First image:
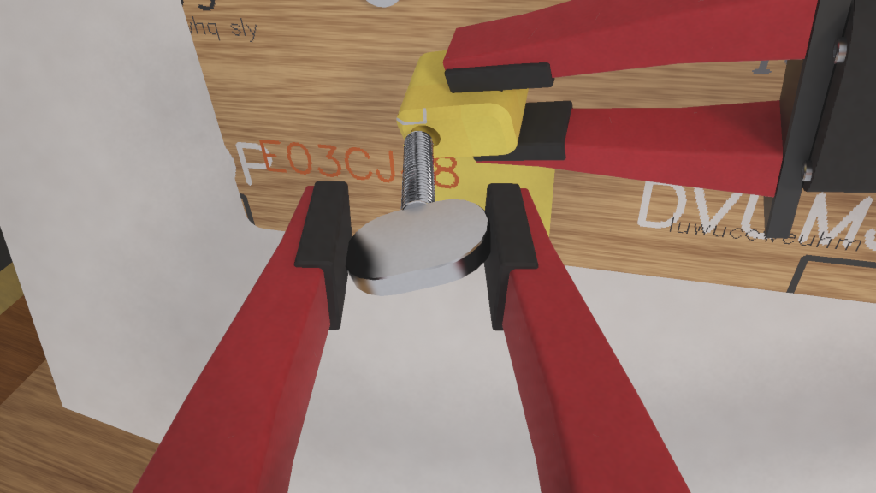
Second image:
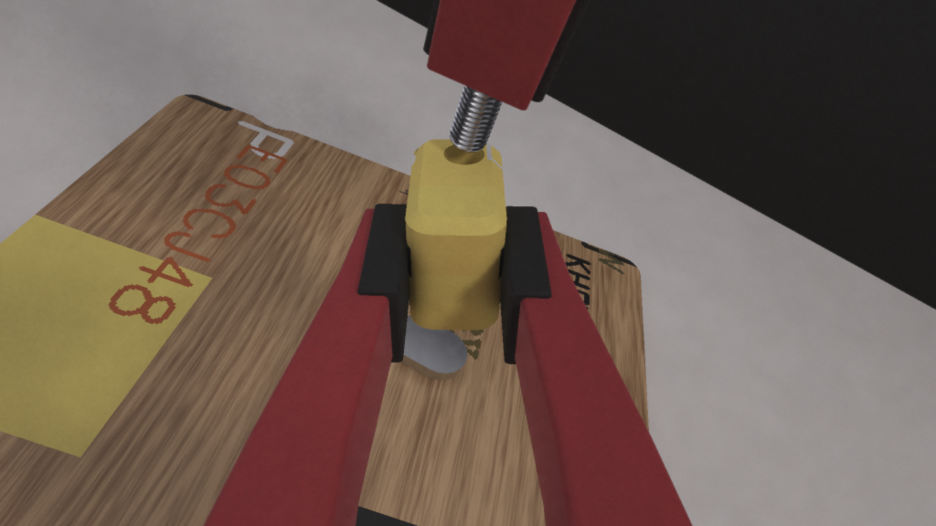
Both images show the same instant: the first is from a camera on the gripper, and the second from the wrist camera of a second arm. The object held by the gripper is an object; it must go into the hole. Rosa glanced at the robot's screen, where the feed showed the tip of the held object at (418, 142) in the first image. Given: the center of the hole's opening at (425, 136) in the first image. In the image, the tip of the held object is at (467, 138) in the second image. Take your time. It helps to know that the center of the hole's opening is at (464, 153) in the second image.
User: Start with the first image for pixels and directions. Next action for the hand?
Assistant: Tilt the object's back end 9° to the left and 20° further from the camera, pivoting on its leading end. Move the object 1.3 mm to the right. Then push it straight in.
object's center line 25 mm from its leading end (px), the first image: (418, 195)
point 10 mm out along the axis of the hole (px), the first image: (416, 163)
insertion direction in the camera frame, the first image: [0.22, -0.81, 0.54]
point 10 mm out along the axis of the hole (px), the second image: (465, 108)
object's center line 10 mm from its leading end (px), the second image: (480, 102)
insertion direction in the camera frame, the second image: [-0.03, 0.76, 0.65]
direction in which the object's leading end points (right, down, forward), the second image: [-0.24, 0.50, 0.83]
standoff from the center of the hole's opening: 3.0 mm
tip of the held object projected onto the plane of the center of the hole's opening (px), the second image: (467, 151)
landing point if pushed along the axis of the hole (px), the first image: (421, 135)
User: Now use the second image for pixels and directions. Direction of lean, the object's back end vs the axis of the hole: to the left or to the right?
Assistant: right
